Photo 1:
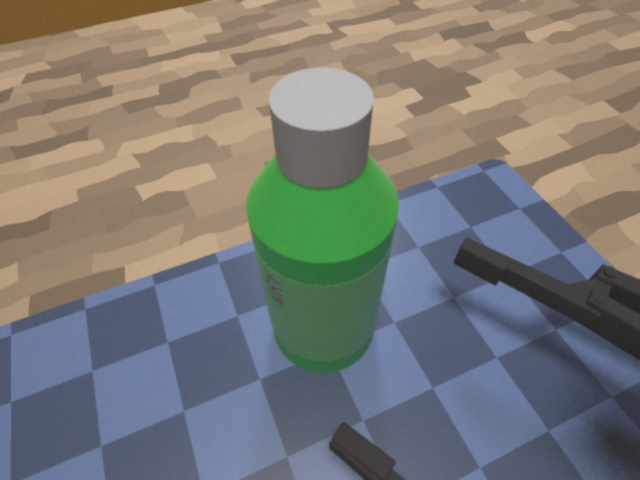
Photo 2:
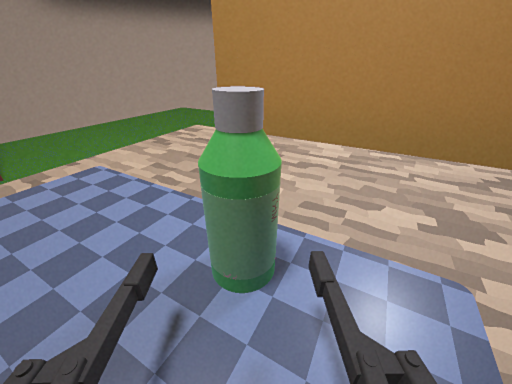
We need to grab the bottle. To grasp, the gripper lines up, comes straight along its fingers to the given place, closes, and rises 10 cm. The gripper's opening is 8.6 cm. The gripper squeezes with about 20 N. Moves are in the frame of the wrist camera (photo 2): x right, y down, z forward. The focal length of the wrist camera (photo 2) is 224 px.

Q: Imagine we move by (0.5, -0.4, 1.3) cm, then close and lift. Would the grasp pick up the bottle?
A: No

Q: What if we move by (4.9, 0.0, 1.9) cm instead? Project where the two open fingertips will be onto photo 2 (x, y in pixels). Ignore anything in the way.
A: (246, 251) and (378, 250)

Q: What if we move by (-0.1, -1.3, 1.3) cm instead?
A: (163, 233) and (302, 231)
